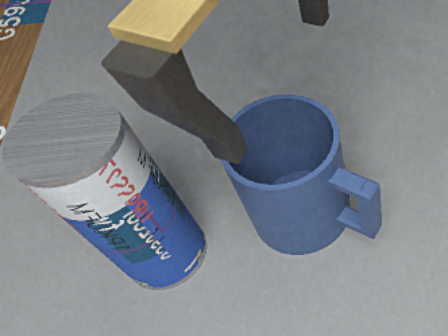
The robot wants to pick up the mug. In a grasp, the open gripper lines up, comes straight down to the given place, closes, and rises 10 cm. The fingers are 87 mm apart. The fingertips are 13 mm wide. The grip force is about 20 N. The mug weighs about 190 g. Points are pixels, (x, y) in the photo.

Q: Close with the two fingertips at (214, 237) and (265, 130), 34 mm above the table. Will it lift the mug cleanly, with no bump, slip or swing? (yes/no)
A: no
